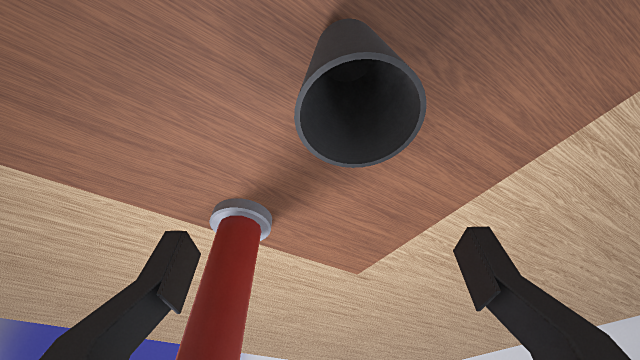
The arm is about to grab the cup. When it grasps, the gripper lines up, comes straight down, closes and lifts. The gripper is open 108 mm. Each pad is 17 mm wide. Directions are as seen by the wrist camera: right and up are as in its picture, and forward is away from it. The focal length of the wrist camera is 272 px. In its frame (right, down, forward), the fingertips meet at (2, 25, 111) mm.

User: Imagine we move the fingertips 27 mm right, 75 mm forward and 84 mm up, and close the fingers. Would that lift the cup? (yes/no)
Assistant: yes

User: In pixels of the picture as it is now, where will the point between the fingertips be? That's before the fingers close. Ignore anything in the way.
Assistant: (362, 94)

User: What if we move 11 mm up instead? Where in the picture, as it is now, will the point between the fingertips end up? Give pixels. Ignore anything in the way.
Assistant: (325, 212)

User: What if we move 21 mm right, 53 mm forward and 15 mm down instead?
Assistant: (359, 246)
